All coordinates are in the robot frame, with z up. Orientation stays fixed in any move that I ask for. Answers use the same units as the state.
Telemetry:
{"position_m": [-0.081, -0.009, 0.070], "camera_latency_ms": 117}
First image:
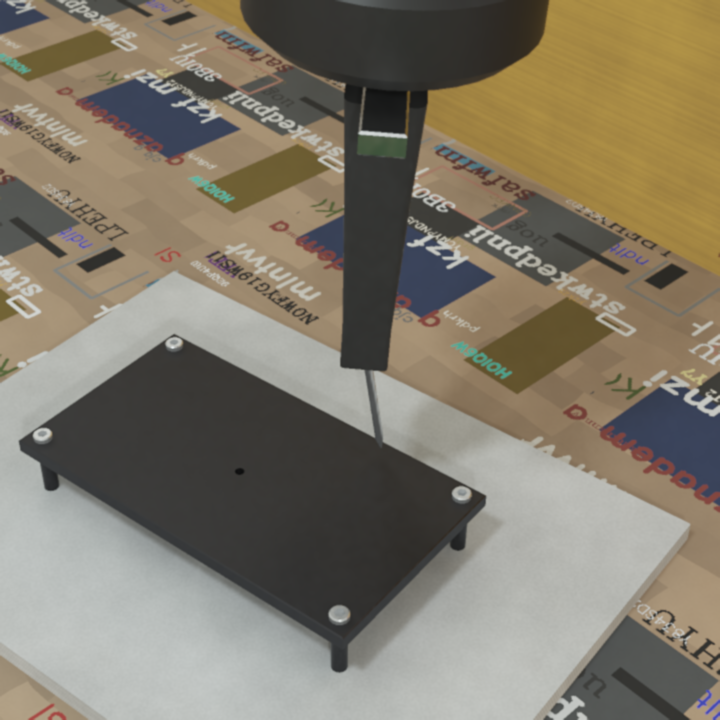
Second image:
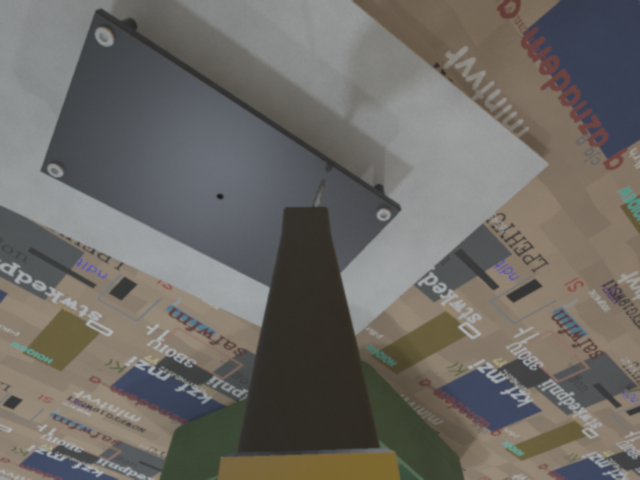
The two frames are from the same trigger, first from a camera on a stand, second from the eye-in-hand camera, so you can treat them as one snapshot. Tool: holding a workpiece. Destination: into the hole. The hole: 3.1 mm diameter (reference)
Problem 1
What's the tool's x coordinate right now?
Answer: -0.081

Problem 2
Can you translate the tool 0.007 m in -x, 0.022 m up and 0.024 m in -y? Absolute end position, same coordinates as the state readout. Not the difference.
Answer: [-0.088, -0.033, 0.092]
